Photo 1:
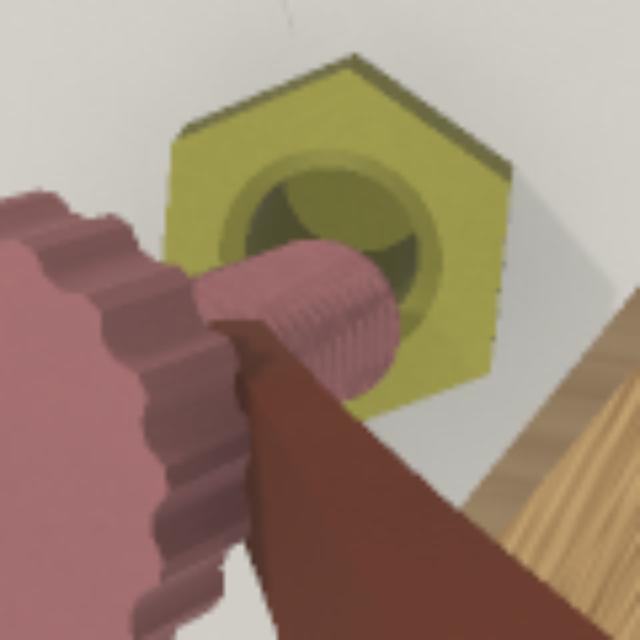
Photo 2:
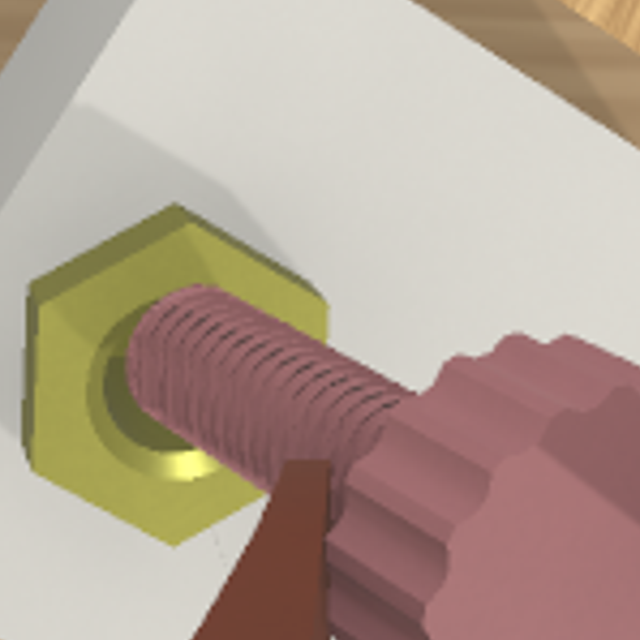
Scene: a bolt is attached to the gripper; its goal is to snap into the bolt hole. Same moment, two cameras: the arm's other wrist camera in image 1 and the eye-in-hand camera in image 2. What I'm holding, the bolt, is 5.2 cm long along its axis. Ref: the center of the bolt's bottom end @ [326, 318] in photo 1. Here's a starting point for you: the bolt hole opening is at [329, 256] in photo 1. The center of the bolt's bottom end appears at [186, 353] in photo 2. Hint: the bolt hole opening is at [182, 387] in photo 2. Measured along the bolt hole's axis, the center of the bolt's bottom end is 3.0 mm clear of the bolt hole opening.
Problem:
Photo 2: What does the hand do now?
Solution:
Swing the bolt's back end 19° to the left and 3° toward the top of the picture, pivoting on its tip. Shift the bolt 3.9 mm toward the bottom of the picture. Then guide it straight in.
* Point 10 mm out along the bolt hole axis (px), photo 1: [316, 289]
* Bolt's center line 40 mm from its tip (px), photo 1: [46, 428]
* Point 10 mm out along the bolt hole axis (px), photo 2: [206, 426]
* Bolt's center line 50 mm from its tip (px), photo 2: [582, 589]
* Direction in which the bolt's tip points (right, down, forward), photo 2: [-0.56, -0.22, 0.80]
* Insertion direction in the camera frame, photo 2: [-0.26, -0.20, 0.95]
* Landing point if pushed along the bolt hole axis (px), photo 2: [179, 342]
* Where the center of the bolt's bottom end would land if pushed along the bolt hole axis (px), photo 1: [330, 308]
